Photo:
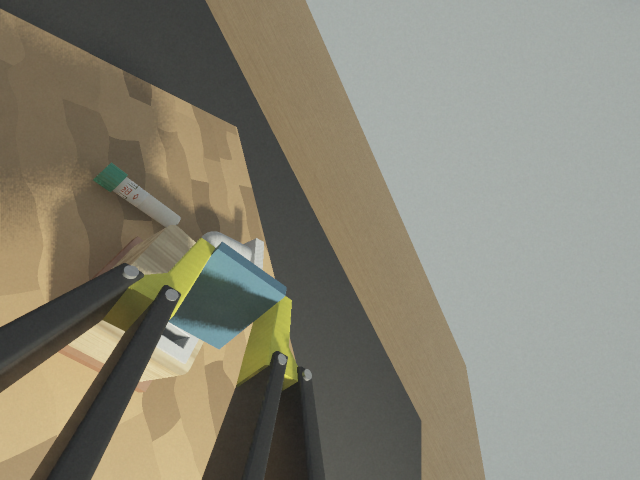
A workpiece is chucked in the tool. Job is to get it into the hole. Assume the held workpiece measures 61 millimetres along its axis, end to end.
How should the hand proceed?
Swing the workpiece's tail end 19 deg toward the bottom of the picture, pivoting on its leading end. Shift the workpiece 7 mm toward the top of the picture and 4 mm nearer to the camera. Then guide it straight in.
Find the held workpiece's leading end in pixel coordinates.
(191, 328)
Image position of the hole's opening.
(160, 324)
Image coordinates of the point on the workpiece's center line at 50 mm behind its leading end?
(241, 281)
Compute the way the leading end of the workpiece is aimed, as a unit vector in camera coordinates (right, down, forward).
[-0.70, 0.60, 0.38]
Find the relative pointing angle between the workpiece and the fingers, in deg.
90 deg
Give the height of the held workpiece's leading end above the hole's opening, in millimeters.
23 mm
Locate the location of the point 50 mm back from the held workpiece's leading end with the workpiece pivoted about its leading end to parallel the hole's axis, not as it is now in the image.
(252, 311)
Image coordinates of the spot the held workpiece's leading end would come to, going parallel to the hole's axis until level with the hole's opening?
(168, 334)
